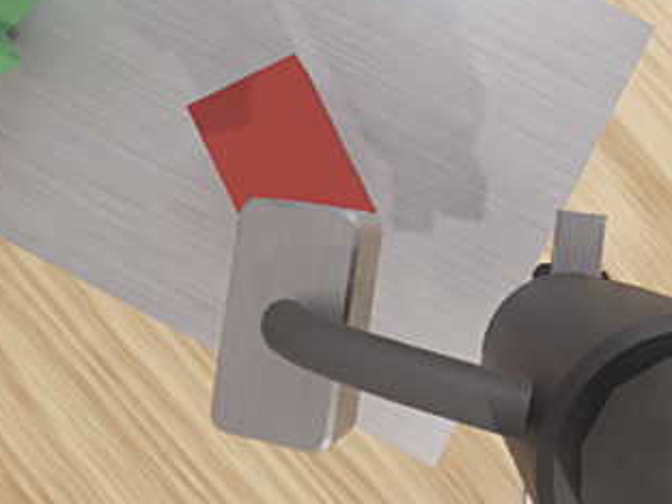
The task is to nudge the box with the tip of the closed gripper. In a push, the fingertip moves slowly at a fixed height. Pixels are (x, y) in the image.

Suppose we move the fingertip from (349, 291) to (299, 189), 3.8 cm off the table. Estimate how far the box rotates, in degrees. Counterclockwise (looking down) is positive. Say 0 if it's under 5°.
0
